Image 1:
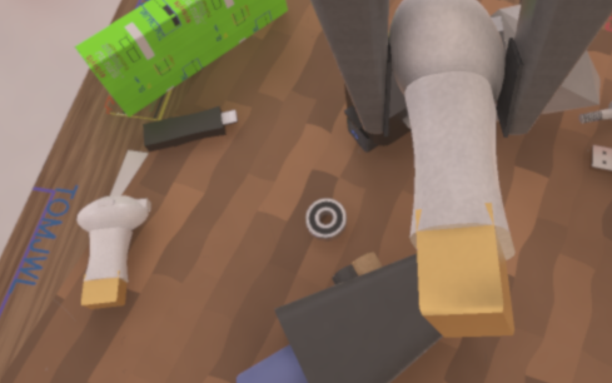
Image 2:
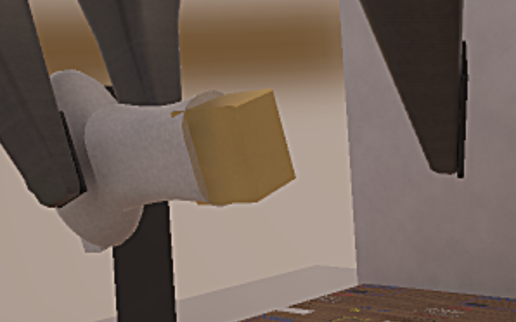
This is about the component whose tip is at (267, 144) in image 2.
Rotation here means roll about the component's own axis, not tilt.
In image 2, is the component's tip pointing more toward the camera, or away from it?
Toward

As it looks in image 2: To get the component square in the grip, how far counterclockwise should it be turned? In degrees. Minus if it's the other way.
-17
